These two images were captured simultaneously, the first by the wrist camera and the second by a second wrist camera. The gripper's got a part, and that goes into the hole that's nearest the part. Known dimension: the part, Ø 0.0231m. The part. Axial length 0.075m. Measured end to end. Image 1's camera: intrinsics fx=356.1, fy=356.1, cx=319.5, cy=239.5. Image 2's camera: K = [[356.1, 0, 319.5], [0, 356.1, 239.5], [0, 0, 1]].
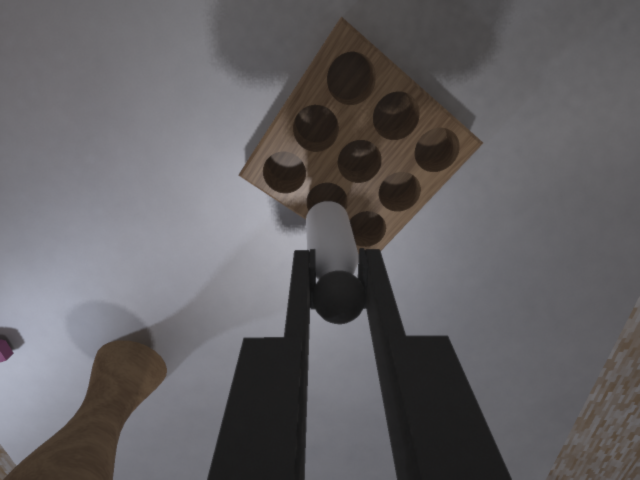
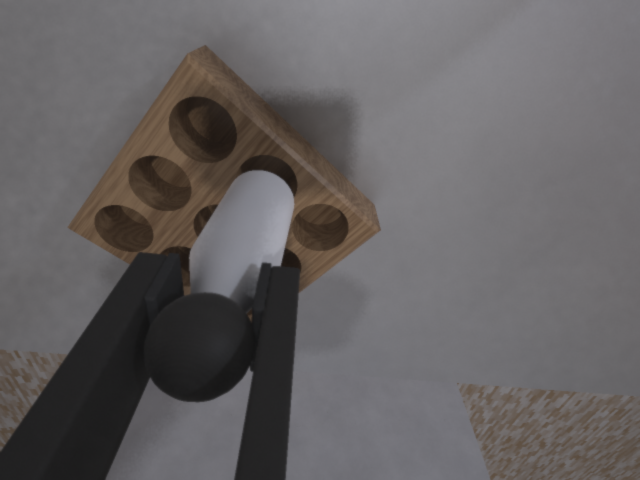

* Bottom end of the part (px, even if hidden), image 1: (327, 220)
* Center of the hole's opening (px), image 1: (327, 202)
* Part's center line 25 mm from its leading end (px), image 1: (330, 244)
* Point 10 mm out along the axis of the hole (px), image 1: (327, 209)
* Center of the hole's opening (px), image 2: (266, 184)
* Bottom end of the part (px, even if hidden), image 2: (261, 200)
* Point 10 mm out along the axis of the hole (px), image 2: (263, 196)
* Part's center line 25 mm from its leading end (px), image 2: (245, 239)
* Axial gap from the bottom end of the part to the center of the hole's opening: 18.6 mm
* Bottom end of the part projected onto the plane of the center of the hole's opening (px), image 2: (267, 178)
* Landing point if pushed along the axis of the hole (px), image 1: (326, 206)
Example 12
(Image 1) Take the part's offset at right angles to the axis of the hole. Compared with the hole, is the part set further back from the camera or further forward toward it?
Further back
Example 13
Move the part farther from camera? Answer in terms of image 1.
No
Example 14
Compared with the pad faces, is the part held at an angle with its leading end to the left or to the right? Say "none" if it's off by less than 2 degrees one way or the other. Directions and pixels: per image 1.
Left
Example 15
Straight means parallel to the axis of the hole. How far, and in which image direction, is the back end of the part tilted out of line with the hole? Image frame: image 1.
2.8° to the right
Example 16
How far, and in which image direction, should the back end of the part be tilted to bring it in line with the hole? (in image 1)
2.8° to the left
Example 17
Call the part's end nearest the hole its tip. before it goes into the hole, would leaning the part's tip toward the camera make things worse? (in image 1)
yes
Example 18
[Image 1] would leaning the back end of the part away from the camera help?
no
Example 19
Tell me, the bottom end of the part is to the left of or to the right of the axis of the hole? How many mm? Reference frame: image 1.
Left, 0.4 mm
